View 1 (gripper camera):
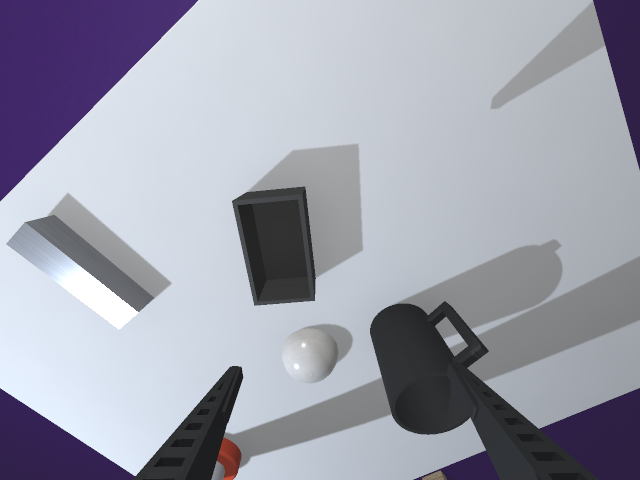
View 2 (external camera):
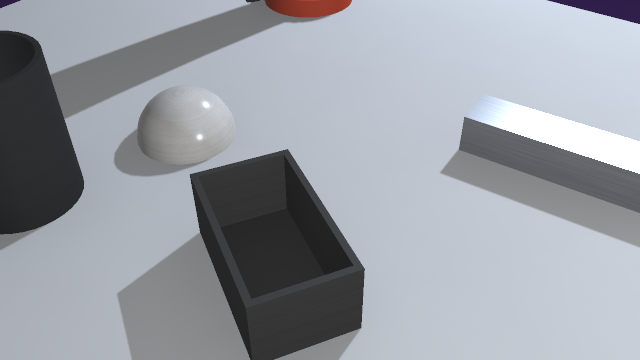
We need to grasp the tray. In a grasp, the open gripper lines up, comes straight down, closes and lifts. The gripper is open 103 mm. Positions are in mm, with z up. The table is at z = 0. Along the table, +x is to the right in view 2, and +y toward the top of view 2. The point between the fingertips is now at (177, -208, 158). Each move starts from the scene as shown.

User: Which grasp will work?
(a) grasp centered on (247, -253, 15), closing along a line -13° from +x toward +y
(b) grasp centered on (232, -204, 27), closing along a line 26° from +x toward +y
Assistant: (b)

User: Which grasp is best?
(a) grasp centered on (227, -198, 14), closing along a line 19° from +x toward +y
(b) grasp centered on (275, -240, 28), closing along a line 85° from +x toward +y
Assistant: (a)

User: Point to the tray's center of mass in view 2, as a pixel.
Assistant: (272, 253)

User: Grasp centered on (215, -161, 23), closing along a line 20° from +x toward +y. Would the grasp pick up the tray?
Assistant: Yes

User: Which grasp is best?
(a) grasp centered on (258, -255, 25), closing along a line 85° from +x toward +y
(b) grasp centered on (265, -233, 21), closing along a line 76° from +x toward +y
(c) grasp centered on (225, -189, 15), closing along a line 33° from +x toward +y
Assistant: (c)

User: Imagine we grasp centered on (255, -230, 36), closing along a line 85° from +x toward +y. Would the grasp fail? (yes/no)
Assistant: yes

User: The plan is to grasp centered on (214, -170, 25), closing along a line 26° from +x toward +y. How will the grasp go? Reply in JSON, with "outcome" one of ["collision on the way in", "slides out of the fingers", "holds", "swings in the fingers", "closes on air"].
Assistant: {"outcome": "holds"}

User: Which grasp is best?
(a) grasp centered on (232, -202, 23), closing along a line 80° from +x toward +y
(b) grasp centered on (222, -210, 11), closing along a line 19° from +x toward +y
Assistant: (b)
